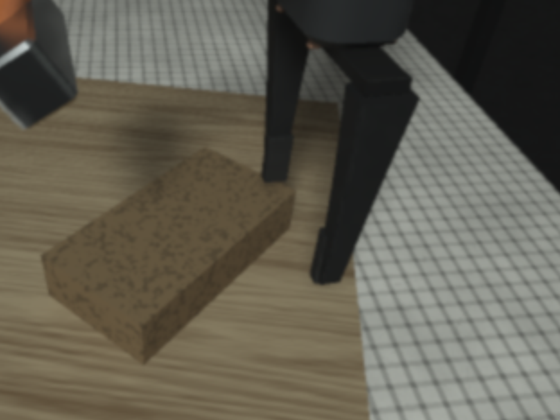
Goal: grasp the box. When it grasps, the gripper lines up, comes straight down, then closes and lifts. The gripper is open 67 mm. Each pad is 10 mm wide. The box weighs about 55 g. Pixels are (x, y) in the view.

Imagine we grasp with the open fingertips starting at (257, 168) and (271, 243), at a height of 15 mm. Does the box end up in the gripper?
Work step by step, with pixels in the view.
Way in: clear.
The fingers overlap it by 13 mm from their tips.
They meet a corner or a slope.
That's too steep for friction to hold.
Answer: No
